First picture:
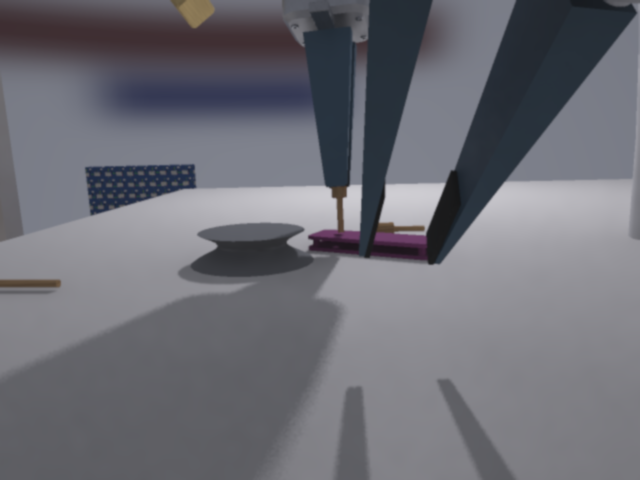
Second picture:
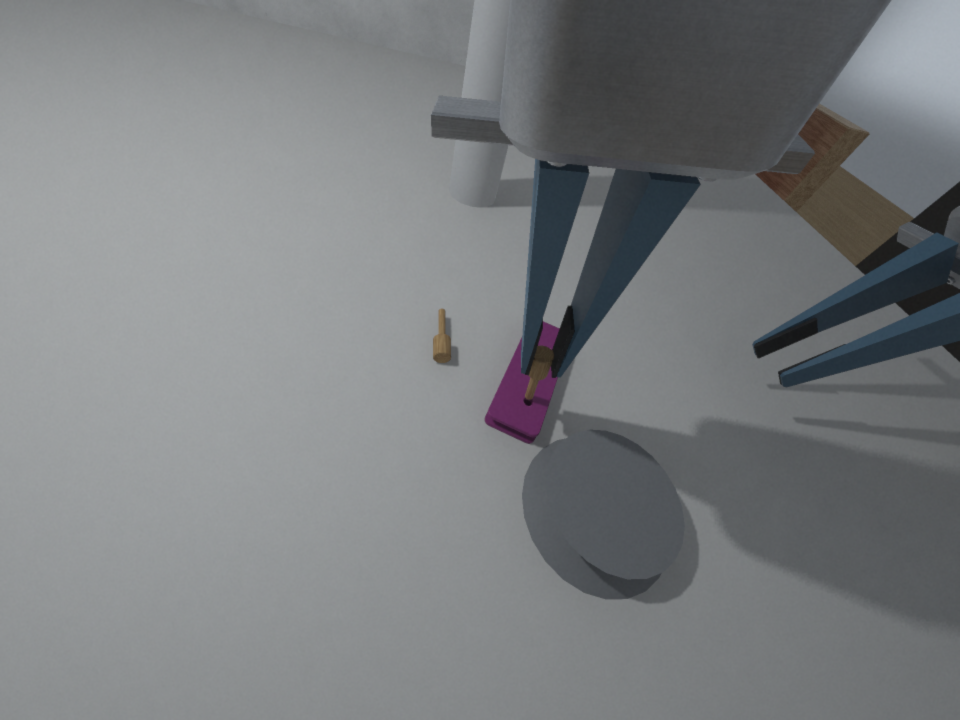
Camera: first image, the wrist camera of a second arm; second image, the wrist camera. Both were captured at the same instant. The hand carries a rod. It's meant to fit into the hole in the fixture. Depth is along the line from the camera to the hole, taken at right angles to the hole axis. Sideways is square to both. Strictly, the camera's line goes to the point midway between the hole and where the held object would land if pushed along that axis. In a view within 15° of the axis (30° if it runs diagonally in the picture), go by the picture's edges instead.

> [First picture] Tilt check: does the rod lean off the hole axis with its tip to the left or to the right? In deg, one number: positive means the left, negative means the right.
-2
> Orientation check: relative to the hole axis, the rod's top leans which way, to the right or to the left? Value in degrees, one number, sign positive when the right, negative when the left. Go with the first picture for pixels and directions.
-2
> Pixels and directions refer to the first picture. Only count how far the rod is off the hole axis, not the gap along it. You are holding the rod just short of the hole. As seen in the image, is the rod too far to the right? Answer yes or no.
Yes
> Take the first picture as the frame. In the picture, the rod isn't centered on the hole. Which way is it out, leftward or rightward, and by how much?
Rightward, 2.7 mm
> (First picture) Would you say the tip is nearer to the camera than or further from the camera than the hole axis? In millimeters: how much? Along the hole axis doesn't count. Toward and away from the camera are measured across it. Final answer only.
Nearer, 0.3 mm
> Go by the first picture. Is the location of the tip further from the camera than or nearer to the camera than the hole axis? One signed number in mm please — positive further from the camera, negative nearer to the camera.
-0.3
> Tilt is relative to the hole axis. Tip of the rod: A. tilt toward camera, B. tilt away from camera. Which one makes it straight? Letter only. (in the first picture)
B
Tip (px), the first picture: [341, 232]
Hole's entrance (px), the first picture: [337, 234]
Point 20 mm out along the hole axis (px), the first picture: [336, 206]
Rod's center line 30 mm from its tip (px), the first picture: [339, 190]
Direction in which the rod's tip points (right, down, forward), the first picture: [0.05, 1.00, 0.04]
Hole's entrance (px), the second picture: [528, 401]
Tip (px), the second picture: [529, 396]
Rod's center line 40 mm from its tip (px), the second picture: [542, 354]
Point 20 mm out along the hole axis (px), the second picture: [539, 381]
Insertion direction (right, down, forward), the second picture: [-0.20, 0.61, 0.77]
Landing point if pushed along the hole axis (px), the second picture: [528, 397]
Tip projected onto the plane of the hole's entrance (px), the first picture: [341, 234]
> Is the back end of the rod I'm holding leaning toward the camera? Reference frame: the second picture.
Yes.
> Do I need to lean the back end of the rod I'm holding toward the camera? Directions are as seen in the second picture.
No.
